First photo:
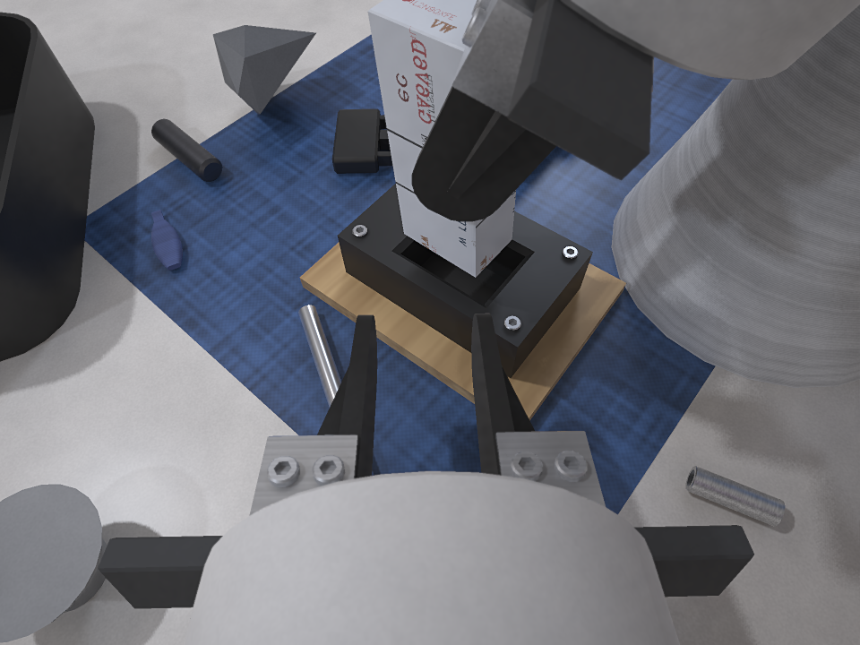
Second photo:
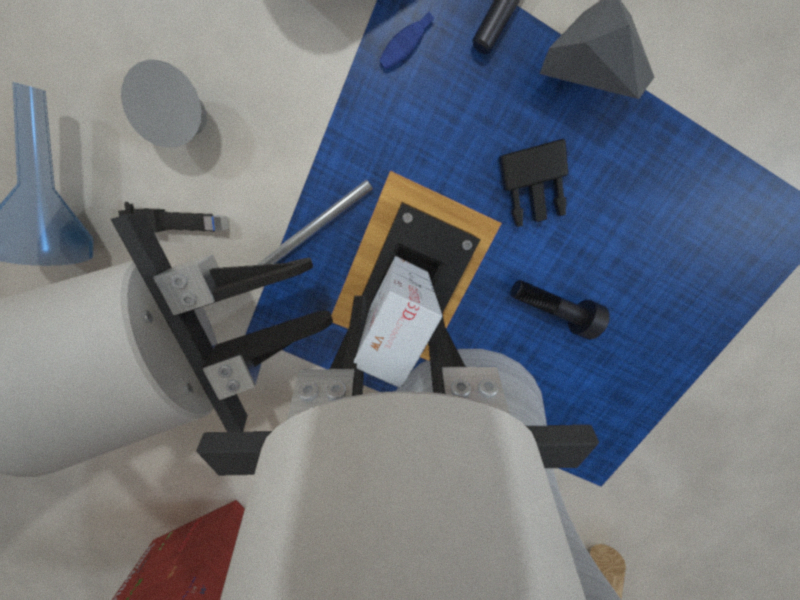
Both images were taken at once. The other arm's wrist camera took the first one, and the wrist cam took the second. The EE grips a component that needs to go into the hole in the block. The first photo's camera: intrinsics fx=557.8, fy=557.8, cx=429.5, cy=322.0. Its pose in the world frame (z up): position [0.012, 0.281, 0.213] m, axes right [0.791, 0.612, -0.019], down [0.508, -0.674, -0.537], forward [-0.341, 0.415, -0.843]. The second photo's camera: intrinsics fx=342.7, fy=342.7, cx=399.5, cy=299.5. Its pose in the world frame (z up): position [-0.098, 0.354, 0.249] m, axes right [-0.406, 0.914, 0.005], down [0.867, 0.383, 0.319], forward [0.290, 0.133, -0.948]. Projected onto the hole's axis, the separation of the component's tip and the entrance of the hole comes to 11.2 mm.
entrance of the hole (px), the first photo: (462, 251)
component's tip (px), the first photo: (457, 237)
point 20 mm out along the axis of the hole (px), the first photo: (465, 208)
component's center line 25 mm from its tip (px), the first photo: (454, 176)
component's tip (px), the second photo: (399, 288)
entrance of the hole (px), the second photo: (406, 284)
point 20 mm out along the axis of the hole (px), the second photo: (407, 296)
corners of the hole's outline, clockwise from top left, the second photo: (399, 247), (440, 265), (413, 319), (374, 303)
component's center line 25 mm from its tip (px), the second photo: (398, 302)
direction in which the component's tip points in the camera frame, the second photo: [0.01, -0.27, 0.96]
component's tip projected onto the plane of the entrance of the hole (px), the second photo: (399, 282)
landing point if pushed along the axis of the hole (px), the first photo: (456, 260)
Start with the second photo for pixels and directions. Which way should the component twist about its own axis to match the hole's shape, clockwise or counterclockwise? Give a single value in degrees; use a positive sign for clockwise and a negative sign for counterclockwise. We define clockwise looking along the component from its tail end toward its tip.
-2
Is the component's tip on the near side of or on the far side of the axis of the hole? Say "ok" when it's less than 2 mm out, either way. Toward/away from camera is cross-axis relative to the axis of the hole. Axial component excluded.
ok
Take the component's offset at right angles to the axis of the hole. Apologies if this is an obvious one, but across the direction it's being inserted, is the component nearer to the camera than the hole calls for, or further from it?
nearer
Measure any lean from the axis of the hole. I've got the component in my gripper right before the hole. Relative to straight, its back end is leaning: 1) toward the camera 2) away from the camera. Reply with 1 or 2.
1
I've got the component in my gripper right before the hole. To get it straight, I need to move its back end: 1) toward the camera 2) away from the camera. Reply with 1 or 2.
2
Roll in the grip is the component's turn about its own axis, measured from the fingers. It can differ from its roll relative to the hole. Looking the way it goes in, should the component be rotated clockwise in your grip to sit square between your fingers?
No
